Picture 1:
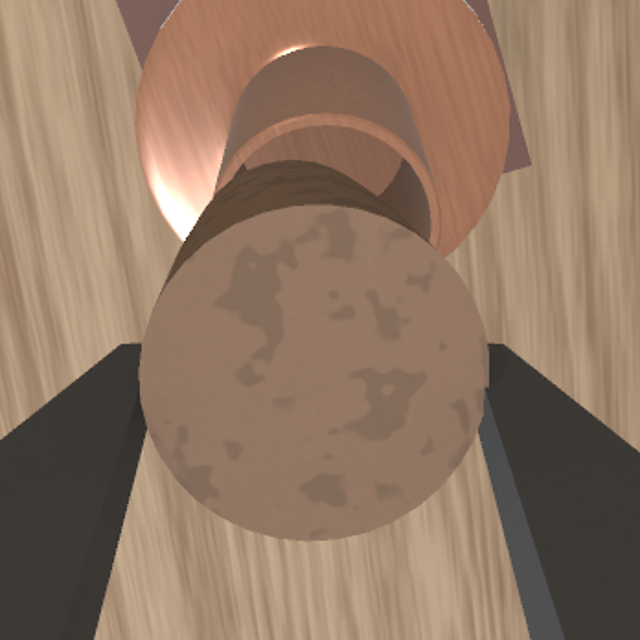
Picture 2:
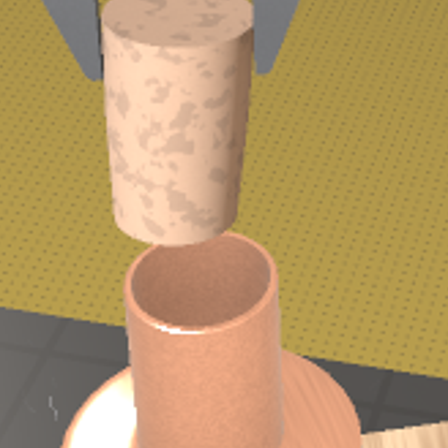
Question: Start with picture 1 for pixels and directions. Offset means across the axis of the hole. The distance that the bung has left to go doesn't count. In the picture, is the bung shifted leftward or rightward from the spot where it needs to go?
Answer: It's shifted leftward.
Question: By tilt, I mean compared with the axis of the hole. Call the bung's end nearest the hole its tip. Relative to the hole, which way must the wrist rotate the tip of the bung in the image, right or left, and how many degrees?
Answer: Right, 3 degrees
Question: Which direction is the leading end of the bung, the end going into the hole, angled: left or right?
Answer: left
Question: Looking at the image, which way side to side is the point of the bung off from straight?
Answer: Left
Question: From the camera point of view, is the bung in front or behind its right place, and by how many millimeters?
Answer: In front, 1.7 mm
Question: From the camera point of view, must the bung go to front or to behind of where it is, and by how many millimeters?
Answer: To behind, 1.7 mm
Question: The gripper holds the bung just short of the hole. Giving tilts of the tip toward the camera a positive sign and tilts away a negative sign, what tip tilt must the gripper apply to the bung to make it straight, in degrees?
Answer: +9°
